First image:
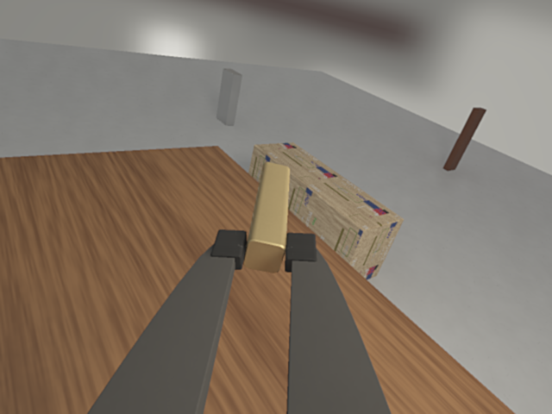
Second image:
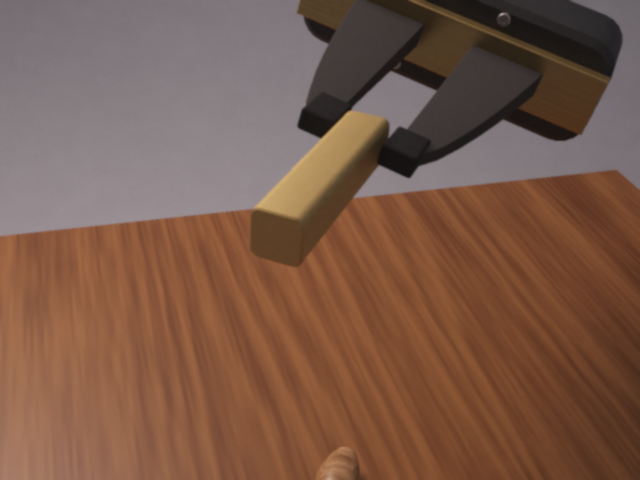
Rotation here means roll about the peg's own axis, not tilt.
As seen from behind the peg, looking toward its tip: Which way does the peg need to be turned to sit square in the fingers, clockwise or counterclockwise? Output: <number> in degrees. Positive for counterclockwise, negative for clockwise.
+12
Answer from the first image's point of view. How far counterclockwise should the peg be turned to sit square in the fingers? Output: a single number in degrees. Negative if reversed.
+12
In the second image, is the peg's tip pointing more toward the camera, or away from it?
toward
